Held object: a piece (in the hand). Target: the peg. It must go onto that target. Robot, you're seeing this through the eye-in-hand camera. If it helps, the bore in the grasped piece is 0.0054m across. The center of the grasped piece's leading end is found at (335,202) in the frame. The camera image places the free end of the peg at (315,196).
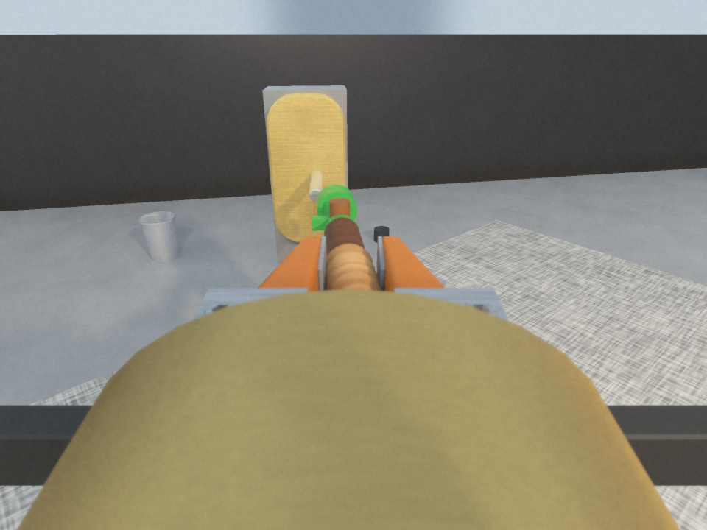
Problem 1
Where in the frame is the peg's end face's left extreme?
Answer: (309,196)

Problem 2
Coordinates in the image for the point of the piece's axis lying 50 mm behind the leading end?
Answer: (347,260)

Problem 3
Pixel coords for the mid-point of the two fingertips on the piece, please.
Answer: (351,262)

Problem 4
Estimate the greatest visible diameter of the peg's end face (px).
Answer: 13 px

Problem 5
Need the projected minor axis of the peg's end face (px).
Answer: 13 px

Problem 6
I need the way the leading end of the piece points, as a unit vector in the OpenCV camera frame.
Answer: [-0.10, -0.43, 0.90]

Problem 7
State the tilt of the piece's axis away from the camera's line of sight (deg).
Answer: 18°

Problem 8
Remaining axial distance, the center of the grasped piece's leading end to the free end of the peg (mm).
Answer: 9.4 mm

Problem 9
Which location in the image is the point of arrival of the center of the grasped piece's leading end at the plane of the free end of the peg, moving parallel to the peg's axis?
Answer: (334,194)

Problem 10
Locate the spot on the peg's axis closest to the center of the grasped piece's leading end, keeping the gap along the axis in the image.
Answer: (315,204)

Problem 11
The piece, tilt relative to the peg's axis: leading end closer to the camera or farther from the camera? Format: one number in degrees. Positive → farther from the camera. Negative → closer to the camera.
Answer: +1

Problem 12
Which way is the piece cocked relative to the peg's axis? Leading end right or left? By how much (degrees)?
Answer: Left, 2°

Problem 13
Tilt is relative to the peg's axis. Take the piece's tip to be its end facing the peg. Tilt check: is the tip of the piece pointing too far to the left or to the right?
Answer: left

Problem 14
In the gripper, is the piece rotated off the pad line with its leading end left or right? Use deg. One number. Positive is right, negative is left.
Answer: -6

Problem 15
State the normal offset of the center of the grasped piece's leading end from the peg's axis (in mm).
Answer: 7.2 mm
